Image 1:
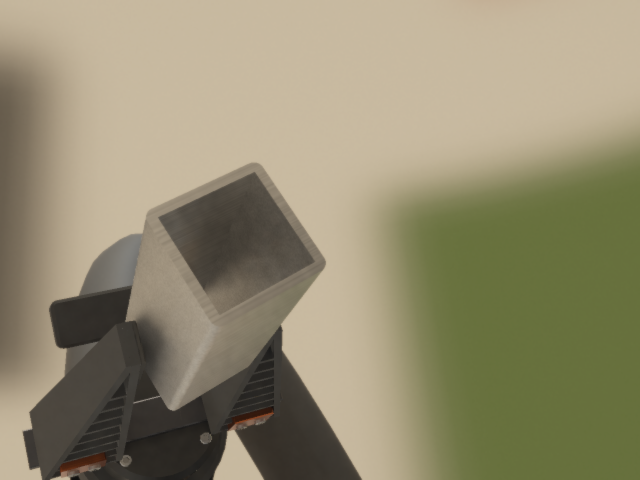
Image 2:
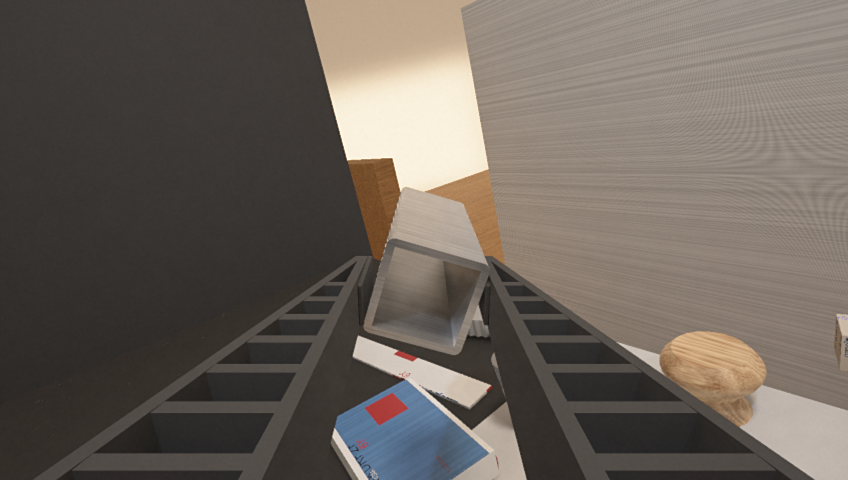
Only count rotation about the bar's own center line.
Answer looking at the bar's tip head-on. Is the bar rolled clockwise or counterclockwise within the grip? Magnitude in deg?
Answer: counterclockwise, 17°
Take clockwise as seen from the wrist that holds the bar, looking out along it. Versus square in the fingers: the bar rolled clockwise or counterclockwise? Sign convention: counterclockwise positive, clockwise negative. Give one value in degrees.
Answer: -17
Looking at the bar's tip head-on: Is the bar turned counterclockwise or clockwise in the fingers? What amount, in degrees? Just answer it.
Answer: counterclockwise, 17°
